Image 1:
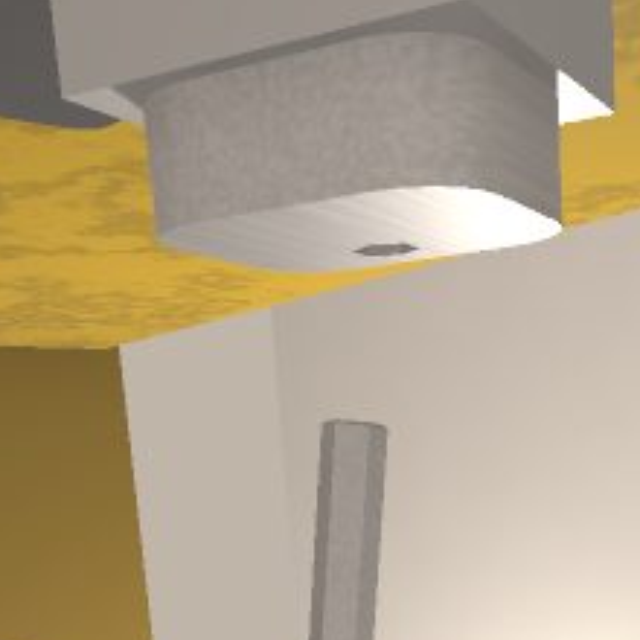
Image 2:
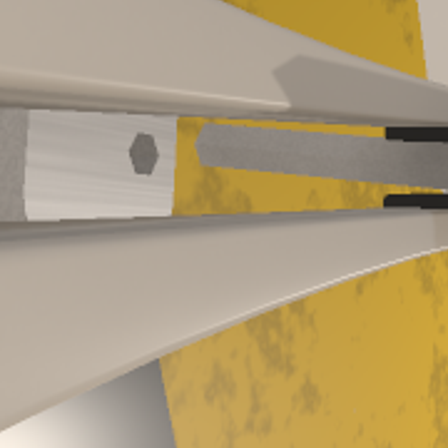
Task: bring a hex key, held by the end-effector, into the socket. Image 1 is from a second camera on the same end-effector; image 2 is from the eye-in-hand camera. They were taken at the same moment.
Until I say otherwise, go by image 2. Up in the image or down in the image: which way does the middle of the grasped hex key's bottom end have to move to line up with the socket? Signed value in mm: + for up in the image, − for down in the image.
-2
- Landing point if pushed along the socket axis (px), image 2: [102, 147]
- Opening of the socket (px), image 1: [386, 250]
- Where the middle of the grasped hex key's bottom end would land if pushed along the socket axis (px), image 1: [341, 236]
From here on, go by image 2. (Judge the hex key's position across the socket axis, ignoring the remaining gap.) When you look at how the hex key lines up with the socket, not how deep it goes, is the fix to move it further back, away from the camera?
Yes
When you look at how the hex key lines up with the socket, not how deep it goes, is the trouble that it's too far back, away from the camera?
No
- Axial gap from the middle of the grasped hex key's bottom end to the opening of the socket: 23 mm
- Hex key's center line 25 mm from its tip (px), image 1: [343, 610]
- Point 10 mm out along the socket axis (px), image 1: [391, 326]
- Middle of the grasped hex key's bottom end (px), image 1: [355, 422]
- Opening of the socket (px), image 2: [144, 154]
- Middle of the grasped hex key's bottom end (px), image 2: [208, 144]
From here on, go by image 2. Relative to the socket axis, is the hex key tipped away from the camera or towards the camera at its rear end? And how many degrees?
Towards, 6°
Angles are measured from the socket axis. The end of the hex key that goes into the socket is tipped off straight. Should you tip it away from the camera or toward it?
toward
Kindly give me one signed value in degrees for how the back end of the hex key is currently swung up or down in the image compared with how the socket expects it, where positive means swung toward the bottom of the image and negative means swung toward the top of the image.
+6°
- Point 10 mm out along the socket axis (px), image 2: [187, 153]
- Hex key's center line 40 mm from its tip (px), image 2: [397, 161]
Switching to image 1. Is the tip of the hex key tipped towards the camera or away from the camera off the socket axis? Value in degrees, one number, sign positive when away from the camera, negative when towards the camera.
+2
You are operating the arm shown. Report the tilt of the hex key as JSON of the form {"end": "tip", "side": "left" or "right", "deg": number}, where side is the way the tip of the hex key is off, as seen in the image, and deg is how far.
{"end": "tip", "side": "right", "deg": 8}
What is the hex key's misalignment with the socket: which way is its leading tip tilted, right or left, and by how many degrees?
Right, 8 degrees
